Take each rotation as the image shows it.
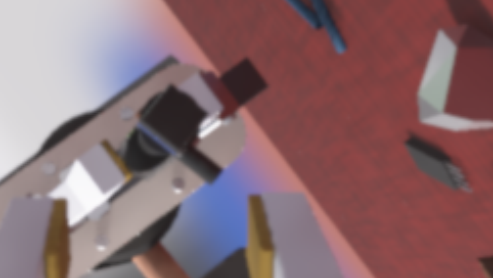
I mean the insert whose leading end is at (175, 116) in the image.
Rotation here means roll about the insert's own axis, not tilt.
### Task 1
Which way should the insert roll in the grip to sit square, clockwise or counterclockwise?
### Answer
Clockwise
